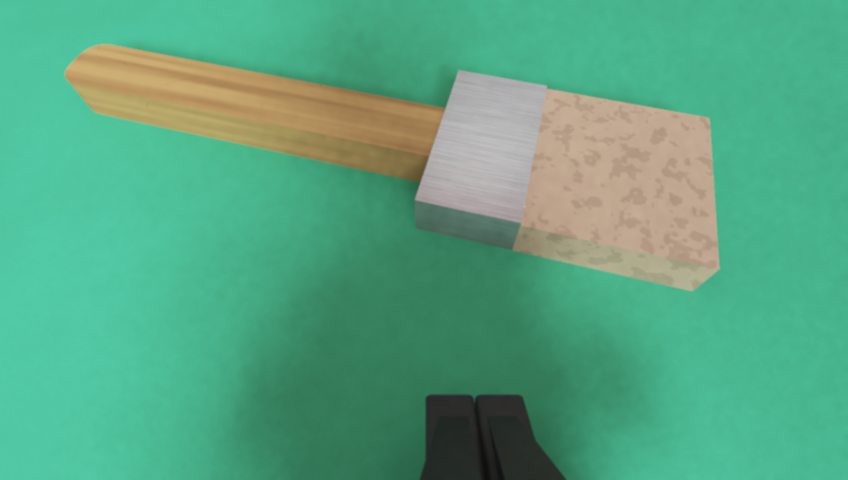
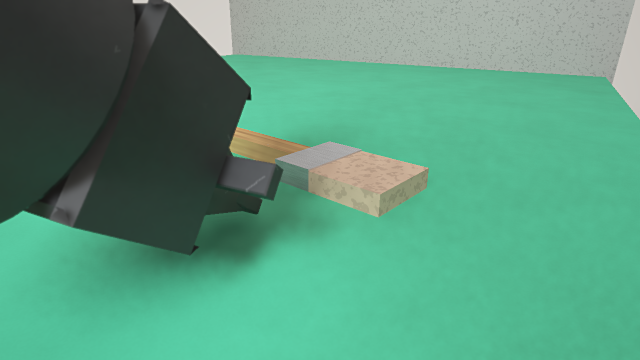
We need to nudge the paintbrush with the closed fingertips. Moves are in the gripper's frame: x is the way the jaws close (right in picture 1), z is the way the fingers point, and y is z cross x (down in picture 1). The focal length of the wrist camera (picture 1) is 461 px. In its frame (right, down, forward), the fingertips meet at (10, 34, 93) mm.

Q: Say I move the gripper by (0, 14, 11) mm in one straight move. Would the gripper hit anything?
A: Yes

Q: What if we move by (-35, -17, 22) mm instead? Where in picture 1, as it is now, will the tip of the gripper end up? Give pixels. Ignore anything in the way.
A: (317, 285)

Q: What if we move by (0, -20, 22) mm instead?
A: (467, 271)
